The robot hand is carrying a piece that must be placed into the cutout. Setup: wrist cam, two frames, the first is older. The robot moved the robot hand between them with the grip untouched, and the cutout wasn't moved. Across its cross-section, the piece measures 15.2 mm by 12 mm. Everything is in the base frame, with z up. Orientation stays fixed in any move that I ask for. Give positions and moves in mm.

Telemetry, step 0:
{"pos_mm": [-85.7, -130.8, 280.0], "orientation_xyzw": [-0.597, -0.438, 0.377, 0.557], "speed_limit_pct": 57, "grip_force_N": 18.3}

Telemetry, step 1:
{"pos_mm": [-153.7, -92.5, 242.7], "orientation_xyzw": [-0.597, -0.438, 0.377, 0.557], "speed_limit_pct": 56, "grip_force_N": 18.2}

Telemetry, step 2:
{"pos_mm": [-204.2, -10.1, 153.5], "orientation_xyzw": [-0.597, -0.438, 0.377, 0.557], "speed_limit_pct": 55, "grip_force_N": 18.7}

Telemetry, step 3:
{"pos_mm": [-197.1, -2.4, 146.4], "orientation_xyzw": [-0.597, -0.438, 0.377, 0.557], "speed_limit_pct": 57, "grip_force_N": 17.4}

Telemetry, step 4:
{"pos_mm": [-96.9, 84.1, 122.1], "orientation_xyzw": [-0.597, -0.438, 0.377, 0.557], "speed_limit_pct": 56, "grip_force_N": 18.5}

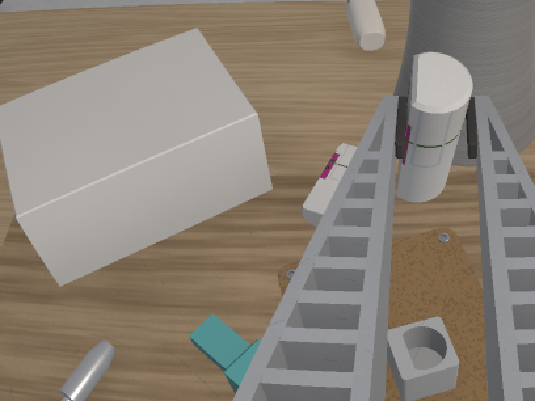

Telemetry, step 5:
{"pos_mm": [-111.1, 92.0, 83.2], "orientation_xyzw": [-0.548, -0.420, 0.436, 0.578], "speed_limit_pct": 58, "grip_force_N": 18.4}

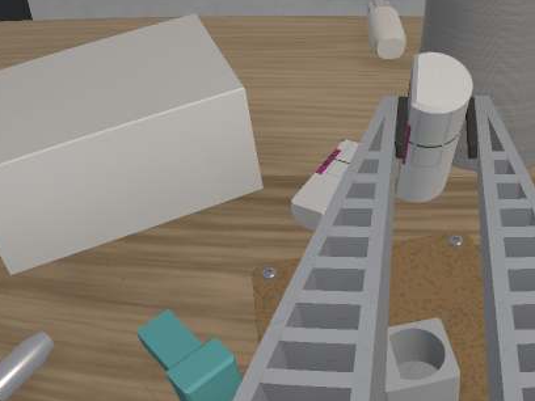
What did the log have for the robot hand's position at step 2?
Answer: [-204.2, -10.1, 153.5]

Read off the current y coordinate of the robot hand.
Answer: 92.0
